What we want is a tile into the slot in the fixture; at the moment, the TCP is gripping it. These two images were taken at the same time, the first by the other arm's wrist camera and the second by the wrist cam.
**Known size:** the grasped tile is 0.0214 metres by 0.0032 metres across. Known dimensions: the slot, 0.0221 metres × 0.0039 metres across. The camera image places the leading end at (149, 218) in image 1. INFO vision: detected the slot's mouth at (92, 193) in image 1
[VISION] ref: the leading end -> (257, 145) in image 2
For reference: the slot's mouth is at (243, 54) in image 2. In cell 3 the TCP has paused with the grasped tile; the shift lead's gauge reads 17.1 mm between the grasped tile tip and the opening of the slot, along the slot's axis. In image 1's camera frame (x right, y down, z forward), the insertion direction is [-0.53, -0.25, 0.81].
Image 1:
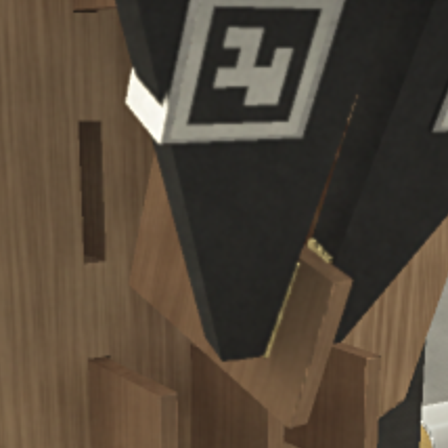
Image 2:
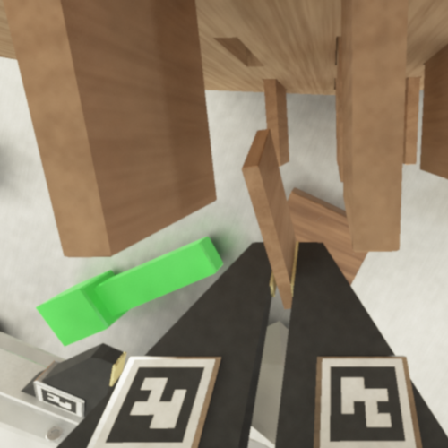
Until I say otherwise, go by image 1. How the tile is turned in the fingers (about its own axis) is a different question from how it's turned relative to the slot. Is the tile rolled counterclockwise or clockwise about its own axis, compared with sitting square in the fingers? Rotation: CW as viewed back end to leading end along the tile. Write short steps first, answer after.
Across its leading end, its midline runs from (136, 282) to (163, 149)
Square in the fingers, that would run from (139, 281) to (159, 149)
So it's rolled about 3° clockwise
Final answer: Clockwise

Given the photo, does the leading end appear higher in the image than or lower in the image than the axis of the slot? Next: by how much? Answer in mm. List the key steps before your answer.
Leading end at (149, 218), slot at (92, 193)
Gap along the axis ≈ 17.1 mm
Pushed straight in, it lands at (98, 206)
Its miss has a component of 11.4 px down in the image
Scale that way ≈ 6.4 px/mm
Offset = 11.4 / 6.4 = 1.8 mm
Final answer: Lower, 1.8 mm

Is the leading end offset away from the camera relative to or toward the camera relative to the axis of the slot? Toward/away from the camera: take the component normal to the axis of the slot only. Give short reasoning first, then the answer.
Image 1: leading end at (149, 218), slot at (92, 193)
Image 2: leading end at (257, 145), slot at (243, 54)
Let g be the gap along the axis, d the offset away from image 1's camera, and s the offset downward in image 1
s ≈ 1.8 mm
In image 1 it looks 8.8 mm out along the axis: 0.44 g + 0.9 d - 0.01 s = 8.8
In image 2 it looks 17.1 mm out along the axis: 0.98 g + 0.01 d + 0.21 s = 17.1
Solving: g = 17.0 mm, d = 1.5 mm
Final answer: Away

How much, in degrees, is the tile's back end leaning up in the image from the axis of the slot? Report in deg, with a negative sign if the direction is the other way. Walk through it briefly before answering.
Leading end at (149, 218)
30 mm back along its center line: (275, 320)
If it were straight, that would be at (264, 245)
The difference has a component of 72.5 px down in the image
At about 7.96 px/mm, that's 72.5 / 7.96 = 9.1 mm
Its back end leans asin(9.1 / 30) = 18° that way, so its leading end points up in the image
Final answer: -18

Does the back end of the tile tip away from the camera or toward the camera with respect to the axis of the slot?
Away

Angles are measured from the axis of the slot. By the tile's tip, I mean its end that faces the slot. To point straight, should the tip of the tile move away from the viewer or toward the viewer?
away

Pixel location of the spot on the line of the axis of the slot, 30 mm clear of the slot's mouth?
(188, 214)

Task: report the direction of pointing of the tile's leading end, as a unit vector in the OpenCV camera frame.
[-0.59, -0.54, 0.60]

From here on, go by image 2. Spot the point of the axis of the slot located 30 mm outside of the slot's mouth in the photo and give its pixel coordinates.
(255, 207)

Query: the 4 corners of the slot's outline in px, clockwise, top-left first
(212, 37), (237, 37), (264, 66), (247, 66)

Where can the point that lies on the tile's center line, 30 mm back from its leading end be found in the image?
(286, 254)

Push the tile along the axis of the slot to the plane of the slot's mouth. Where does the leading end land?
(250, 57)

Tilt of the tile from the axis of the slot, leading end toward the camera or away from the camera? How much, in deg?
Toward, 18°
